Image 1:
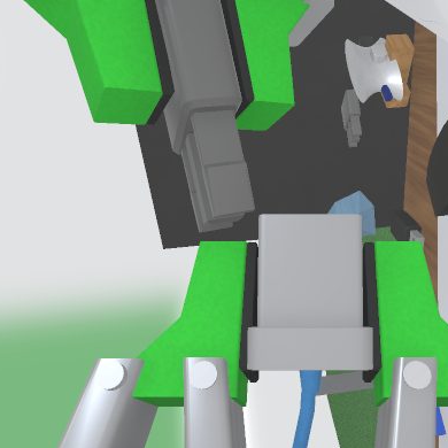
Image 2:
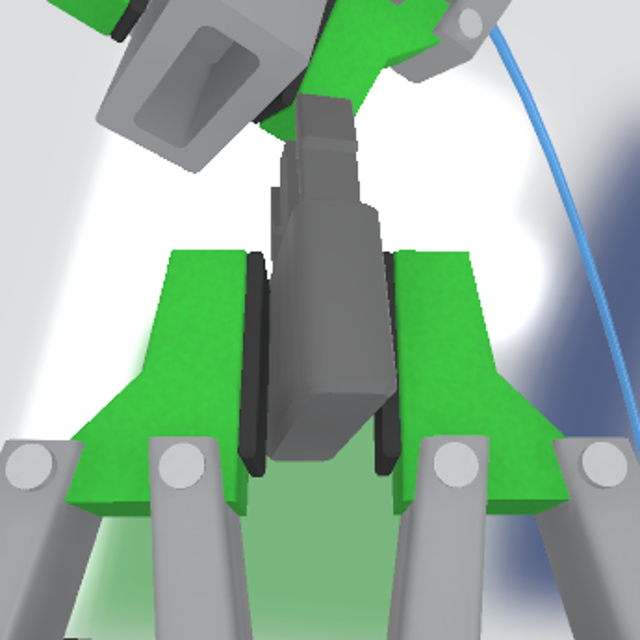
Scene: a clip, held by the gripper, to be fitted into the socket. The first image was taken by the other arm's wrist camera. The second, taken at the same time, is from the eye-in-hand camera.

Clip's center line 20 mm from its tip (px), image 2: (314, 274)
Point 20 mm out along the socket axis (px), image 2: (145, 214)
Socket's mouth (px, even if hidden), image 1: (310, 235)
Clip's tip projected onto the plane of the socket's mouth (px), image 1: (224, 230)
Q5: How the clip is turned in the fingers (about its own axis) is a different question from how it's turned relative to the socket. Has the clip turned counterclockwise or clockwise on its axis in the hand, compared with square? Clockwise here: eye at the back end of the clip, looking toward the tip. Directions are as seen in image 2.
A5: Clockwise
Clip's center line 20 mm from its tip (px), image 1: (201, 121)
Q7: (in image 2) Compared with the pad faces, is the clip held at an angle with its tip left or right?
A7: Left
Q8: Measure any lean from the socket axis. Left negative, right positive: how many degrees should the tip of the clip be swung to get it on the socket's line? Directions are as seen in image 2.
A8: 14°
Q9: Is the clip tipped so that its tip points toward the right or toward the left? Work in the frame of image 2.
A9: Its tip points toward the left.
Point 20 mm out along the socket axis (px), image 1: (310, 141)
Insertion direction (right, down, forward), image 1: [0.00, 0.99, -0.12]
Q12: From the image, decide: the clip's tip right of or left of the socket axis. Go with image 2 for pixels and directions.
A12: Right
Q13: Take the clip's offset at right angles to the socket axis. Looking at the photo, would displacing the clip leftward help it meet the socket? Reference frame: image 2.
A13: Yes
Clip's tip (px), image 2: (307, 151)
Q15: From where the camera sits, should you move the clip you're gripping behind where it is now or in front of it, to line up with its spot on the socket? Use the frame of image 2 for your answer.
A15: In front
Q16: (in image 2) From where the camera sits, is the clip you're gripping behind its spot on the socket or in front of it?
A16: Behind
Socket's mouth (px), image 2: (191, 94)
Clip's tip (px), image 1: (224, 222)
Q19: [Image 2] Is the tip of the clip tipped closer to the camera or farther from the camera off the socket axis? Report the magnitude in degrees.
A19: 5 degrees farther
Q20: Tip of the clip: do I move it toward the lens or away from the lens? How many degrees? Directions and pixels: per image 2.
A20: Toward the lens, 5°
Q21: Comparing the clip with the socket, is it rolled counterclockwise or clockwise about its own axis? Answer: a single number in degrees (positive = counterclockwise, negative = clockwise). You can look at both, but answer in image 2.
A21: 21
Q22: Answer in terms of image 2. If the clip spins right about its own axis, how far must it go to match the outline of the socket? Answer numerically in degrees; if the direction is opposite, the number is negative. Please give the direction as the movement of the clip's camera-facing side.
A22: 21
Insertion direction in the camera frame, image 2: [0.20, -0.88, 0.43]
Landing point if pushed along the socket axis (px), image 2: (309, 141)
